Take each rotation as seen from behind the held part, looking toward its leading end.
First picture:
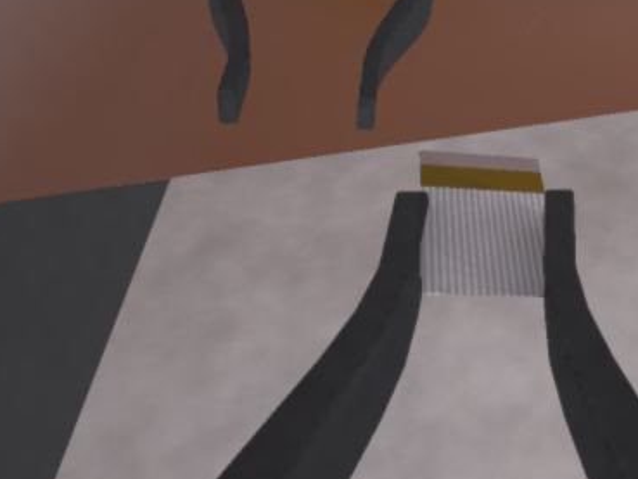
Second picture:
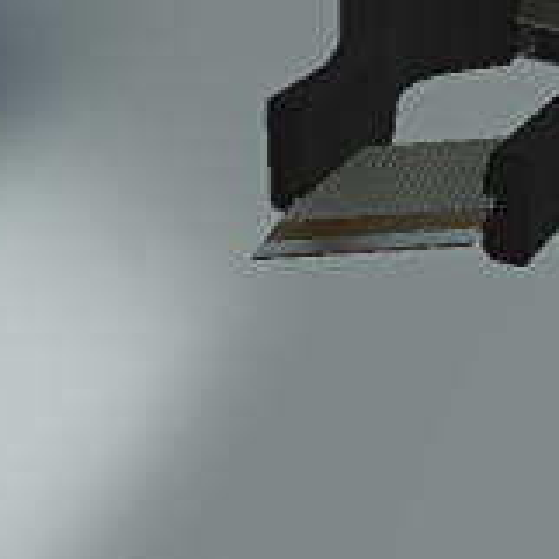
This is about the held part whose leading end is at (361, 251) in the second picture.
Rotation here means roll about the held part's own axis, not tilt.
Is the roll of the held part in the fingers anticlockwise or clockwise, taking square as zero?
Clockwise
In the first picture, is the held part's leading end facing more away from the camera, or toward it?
Away
